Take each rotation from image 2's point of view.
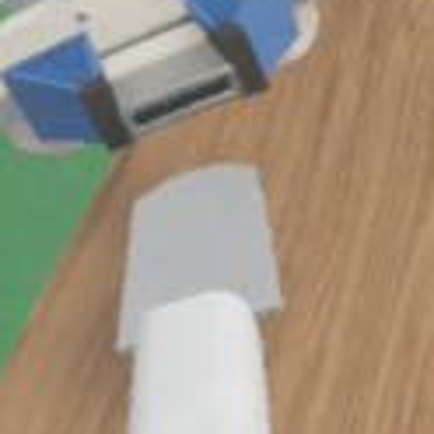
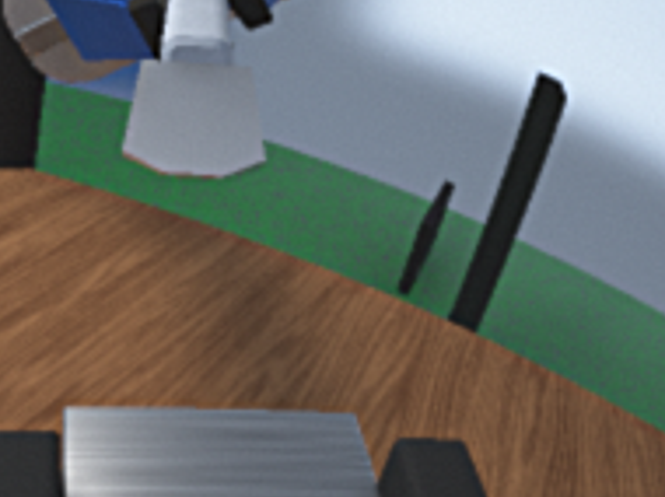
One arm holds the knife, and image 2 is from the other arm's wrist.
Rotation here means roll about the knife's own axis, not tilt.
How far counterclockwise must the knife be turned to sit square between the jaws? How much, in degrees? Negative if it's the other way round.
26.9
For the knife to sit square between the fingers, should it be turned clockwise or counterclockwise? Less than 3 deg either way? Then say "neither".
Counterclockwise
